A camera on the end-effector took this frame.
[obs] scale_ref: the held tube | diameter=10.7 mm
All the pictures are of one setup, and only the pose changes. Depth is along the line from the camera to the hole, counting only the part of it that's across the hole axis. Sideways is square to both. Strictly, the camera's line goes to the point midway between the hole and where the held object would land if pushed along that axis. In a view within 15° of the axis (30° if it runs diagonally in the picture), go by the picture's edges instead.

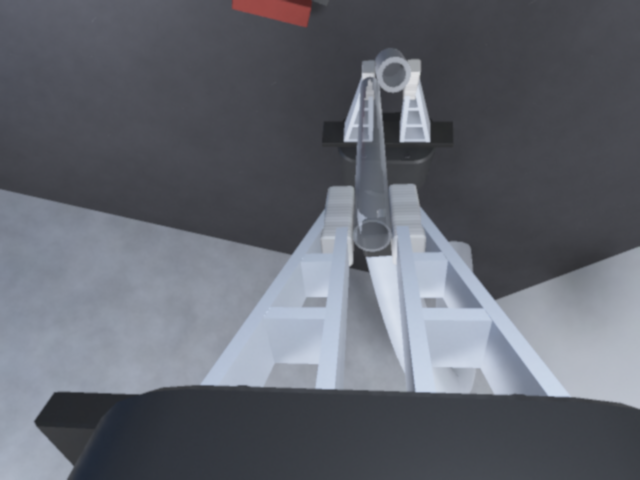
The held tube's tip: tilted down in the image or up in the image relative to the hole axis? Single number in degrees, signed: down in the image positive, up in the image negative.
-3
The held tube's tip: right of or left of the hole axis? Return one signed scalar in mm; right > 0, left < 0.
-14
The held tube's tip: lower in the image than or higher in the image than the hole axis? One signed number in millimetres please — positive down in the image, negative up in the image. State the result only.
4

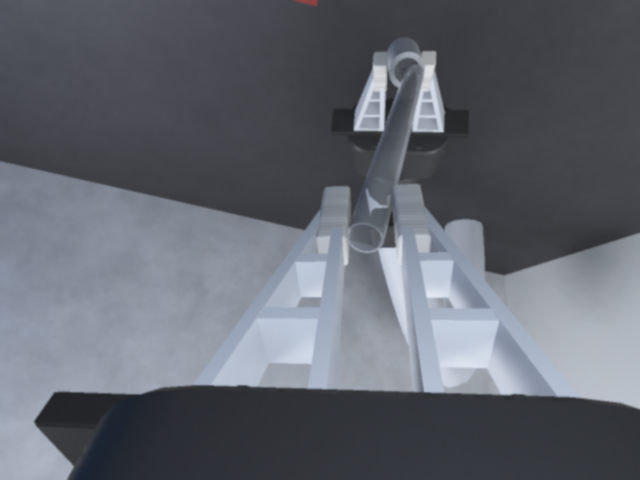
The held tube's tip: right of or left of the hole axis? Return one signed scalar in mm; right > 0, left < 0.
3
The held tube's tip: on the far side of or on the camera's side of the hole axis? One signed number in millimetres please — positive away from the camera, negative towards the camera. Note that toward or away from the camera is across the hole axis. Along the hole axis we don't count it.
2

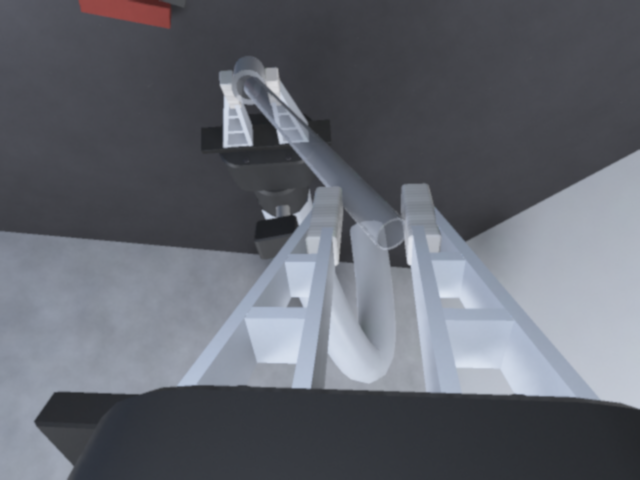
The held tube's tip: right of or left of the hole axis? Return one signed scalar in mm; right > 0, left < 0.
3
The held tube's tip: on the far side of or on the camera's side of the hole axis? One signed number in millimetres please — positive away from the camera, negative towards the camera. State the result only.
-5

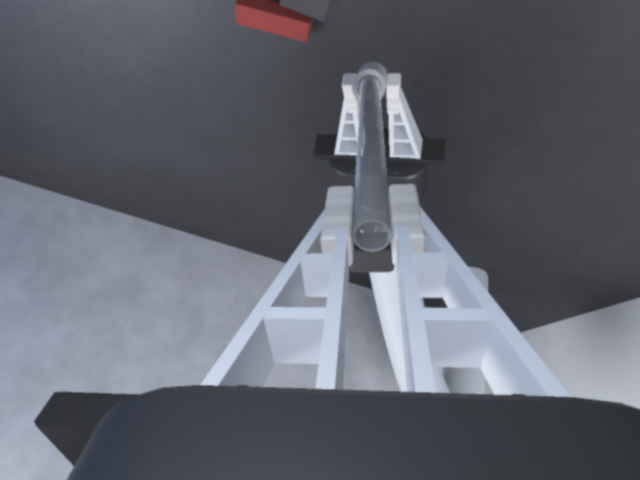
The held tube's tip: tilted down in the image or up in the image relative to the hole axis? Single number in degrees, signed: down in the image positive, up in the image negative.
-6
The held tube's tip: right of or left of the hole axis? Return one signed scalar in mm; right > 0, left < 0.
1
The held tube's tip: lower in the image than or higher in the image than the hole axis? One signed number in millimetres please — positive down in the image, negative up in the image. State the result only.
-2

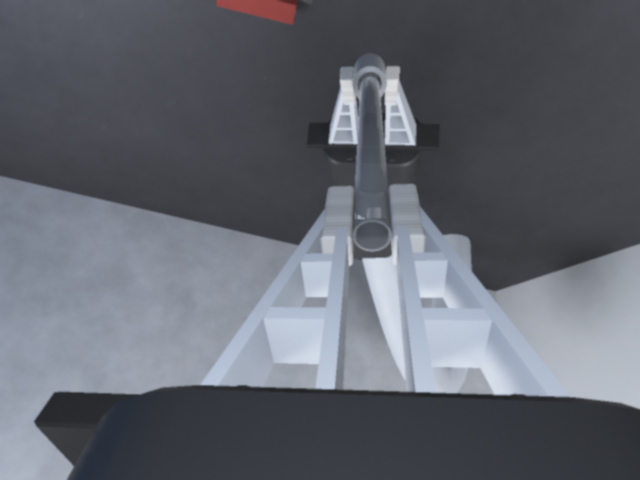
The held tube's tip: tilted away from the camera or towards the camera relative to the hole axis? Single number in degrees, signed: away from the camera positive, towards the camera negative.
0
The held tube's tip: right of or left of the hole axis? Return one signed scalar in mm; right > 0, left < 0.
0
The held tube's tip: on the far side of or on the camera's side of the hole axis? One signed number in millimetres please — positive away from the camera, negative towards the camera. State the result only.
0

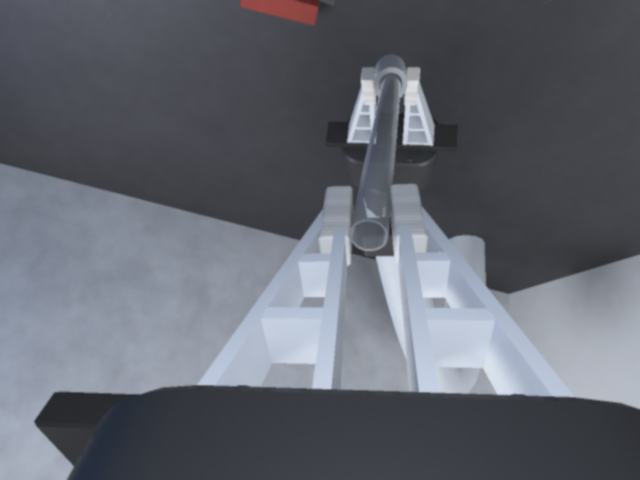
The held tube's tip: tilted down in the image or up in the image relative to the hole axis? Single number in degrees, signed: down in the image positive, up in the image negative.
0
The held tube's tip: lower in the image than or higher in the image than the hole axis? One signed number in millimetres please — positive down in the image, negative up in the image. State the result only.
-2

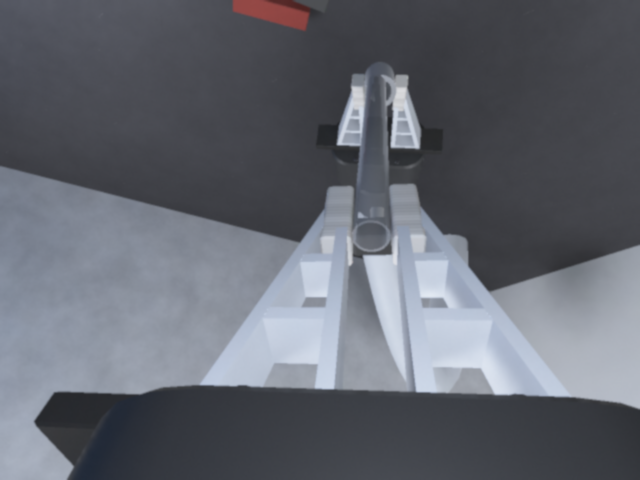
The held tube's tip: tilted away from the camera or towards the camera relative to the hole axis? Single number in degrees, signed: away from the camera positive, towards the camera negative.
0
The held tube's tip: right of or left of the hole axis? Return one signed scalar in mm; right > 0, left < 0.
-2
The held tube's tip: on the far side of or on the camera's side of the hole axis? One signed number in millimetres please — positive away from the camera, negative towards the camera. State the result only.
-10
